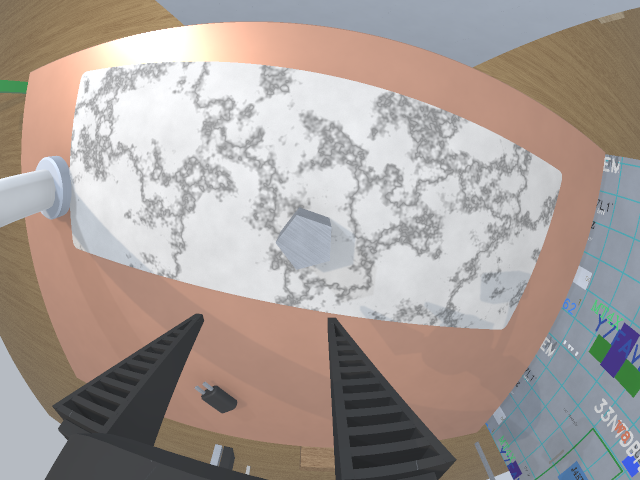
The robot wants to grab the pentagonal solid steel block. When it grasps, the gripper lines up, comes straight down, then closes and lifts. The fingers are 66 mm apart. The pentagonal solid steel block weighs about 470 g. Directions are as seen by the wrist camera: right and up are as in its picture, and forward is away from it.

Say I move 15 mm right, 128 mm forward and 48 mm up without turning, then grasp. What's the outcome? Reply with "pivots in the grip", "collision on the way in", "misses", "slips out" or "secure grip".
secure grip
